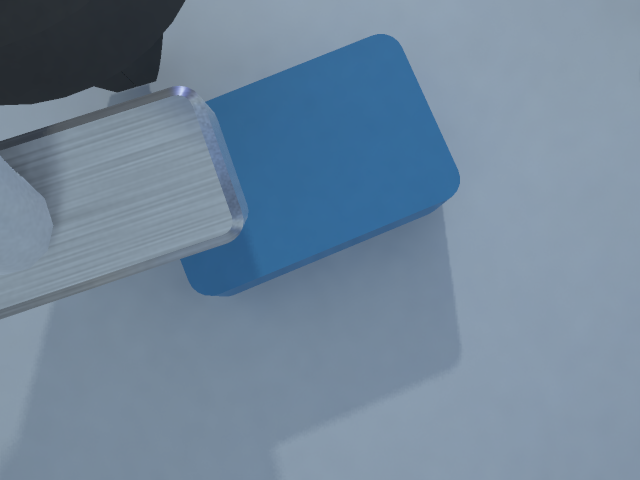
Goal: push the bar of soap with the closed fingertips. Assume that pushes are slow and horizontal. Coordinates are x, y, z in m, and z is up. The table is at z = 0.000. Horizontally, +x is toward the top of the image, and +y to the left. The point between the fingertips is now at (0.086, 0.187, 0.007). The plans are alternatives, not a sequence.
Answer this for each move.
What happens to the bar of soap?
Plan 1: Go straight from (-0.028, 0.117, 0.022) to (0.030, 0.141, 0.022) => It slides, and turns clockwise by about 20° (seen from above).
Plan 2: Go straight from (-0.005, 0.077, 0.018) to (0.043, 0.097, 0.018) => It slides, and turns counterclockwise by about 20° (seen from above).
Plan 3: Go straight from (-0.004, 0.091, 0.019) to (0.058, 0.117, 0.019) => It slides, and turns counterclockwise by about 20° (seen from above).
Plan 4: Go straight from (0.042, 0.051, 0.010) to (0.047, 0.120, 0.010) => It slides along with almost no turn.
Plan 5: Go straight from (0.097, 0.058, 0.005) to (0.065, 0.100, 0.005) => It slides along with almost no turn.
